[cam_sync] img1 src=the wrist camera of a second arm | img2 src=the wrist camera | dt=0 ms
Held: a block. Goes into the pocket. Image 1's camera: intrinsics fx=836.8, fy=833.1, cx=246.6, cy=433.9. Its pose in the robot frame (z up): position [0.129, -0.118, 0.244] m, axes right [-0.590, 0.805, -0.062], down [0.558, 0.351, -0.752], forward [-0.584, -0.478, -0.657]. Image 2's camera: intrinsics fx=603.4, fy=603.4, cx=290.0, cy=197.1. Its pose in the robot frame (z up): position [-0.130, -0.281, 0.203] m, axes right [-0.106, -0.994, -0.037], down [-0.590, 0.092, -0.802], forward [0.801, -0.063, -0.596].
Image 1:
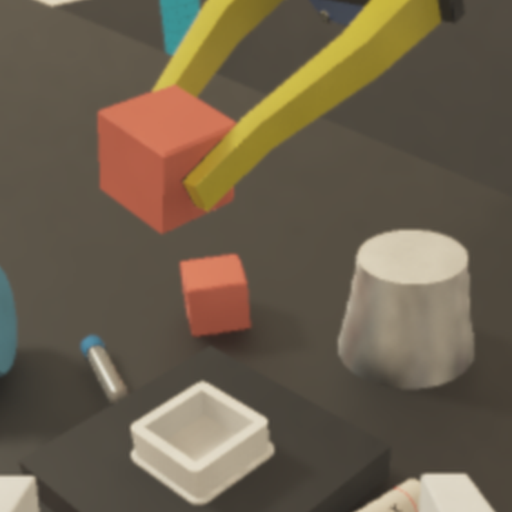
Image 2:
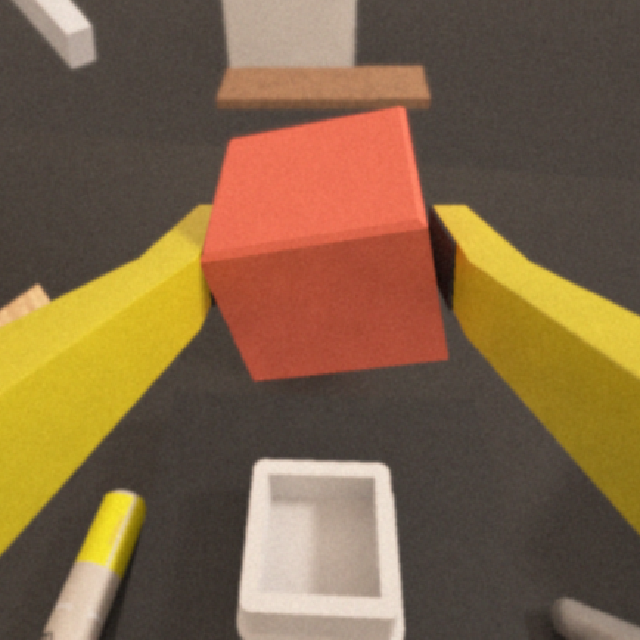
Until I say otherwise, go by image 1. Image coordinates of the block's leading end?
(167, 197)

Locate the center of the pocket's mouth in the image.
(198, 424)

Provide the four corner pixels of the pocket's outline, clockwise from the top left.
(143, 426), (201, 389), (254, 421), (195, 462)

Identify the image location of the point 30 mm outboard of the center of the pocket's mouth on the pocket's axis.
(190, 362)

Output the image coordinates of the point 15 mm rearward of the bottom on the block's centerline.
(168, 155)

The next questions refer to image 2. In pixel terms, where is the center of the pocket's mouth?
(320, 530)

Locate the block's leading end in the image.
(347, 301)

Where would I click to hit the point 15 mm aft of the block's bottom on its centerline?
(329, 238)

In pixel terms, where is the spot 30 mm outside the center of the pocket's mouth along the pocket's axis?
(319, 472)

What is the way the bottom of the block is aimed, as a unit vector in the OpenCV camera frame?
[0.25, 0.78, 0.58]

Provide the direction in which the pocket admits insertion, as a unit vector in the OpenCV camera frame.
[0.04, 0.80, 0.60]

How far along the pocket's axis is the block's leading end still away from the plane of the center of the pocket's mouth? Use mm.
92 mm

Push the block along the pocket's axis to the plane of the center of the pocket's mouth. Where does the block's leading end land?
(340, 544)

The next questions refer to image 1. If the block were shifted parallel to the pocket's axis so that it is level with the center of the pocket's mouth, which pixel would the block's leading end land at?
(195, 414)

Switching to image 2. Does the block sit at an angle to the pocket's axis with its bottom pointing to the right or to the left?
right

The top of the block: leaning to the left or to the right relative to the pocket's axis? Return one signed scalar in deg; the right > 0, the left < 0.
-12

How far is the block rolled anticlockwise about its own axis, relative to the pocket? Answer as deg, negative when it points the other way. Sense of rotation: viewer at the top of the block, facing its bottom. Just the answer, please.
0

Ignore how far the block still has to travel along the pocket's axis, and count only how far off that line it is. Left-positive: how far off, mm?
-5 mm

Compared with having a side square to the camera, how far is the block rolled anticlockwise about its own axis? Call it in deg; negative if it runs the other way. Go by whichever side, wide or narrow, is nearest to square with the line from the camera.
-11

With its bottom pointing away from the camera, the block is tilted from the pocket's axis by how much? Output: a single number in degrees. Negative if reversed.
1

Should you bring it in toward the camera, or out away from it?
Out away from it

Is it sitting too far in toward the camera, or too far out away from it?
Too far in toward the camera
